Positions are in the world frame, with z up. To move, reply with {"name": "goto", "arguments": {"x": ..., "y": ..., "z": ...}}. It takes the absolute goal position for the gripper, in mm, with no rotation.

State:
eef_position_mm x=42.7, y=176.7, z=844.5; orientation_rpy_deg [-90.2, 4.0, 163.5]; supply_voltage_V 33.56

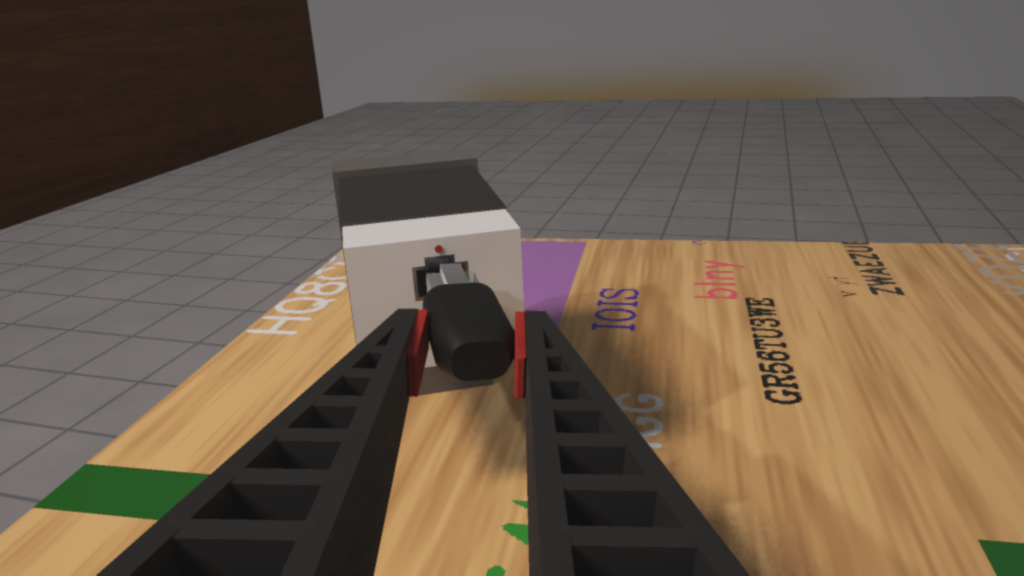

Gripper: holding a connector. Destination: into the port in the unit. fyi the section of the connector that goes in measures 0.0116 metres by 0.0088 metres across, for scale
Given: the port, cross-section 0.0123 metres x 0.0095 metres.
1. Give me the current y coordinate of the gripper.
176.7
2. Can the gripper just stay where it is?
{"name": "goto", "arguments": {"x": 42.7, "y": 176.7, "z": 844.5}}
